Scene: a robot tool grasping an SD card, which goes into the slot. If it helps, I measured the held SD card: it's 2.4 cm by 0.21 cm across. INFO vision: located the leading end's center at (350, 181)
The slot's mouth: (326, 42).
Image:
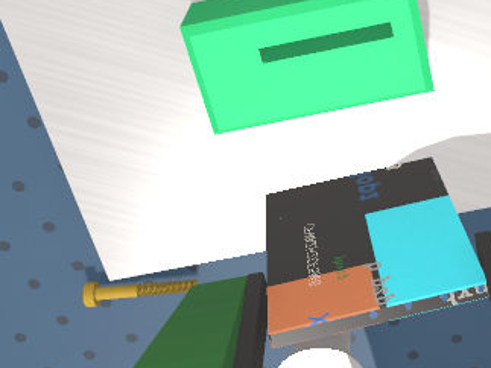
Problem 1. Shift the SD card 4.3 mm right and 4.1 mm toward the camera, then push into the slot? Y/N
No. That move goes the wrong way. Tilt the SD card's tail end 5° left and 4° away from the camera, pivoting on its leading end. Move the SD card 4.3 mm left and 4.1 mm toward the camera. Then slide it straight in.
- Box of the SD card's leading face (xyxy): [265, 156, 433, 206]
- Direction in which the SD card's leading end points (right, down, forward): [-0.14, -0.35, 0.93]
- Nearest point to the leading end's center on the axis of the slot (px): (320, 155)
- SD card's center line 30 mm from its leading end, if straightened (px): (352, 321)
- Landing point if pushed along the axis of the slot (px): (349, 63)
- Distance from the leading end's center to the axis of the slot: 6.0 mm
